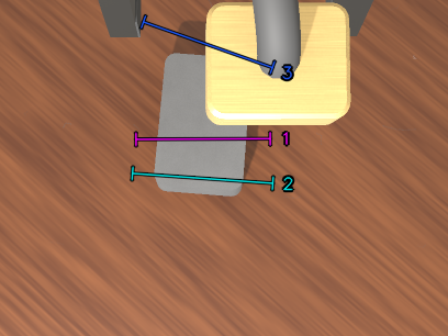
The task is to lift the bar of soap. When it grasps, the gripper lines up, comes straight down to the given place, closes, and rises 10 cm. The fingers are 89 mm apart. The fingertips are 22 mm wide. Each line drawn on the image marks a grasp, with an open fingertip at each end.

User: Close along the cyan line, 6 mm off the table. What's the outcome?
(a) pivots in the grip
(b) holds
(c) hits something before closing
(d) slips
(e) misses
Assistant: b
